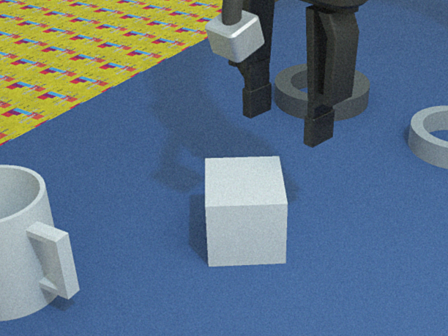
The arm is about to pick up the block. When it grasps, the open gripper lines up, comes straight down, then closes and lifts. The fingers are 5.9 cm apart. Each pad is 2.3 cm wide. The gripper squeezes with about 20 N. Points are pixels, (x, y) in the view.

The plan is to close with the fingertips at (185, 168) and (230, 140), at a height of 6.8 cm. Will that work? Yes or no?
No
